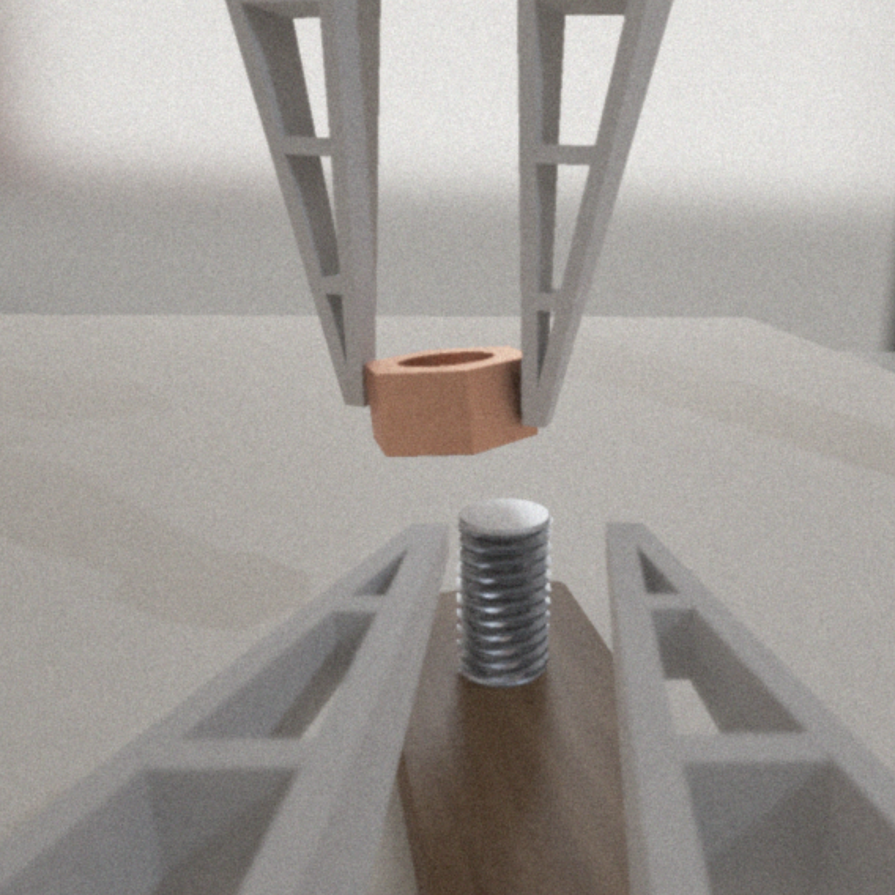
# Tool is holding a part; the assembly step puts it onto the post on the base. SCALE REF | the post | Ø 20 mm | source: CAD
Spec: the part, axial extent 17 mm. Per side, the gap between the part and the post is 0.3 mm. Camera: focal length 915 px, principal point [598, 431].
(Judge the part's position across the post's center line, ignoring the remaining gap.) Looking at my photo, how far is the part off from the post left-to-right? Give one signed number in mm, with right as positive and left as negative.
-10.5 mm

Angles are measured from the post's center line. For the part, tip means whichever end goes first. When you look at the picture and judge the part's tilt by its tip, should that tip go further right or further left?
The tip should go further left.

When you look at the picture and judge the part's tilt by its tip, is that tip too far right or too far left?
The tip is too far right.

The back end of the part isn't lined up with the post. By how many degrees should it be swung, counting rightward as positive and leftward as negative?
+6°

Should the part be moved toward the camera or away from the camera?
toward the camera

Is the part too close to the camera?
No.

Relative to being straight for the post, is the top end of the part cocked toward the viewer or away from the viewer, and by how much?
Away from the viewer, 3°

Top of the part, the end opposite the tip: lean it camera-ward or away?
Camera-ward

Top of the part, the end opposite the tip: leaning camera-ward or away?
Away
